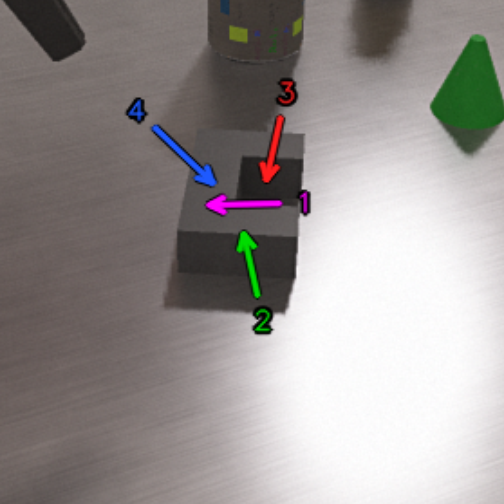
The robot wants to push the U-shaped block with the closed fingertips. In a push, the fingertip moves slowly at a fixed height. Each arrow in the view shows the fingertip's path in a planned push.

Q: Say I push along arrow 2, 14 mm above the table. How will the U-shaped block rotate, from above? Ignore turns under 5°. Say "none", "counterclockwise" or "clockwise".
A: none
